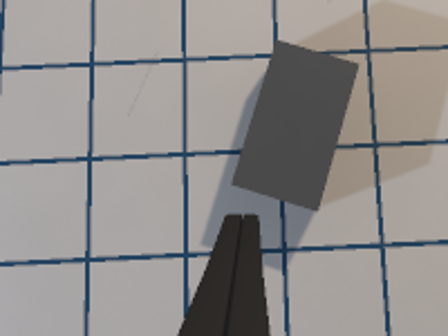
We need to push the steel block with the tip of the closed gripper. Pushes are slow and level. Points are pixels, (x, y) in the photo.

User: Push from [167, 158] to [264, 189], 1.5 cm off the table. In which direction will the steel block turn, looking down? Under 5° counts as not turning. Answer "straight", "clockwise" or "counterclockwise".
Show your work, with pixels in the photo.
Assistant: In the photo, it goes mostly right.
The center of mass is at [296, 125].
The push's line passes below the center of mass.
Pushing right, below the center of mass, turns it counterclockwise.
Answer: counterclockwise
